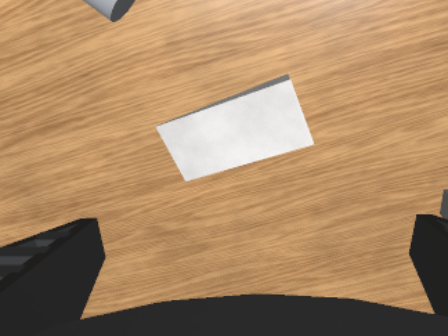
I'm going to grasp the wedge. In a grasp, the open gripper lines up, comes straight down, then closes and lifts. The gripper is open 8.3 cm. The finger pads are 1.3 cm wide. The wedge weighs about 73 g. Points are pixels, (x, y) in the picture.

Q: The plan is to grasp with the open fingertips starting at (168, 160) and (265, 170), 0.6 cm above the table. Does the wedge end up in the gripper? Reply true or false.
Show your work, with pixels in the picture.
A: Way in: clear.
The fingers overlap it by 0.6 cm from their tips.
They meet a corner or a slope.
That's too steep for friction to hold.
Answer: false
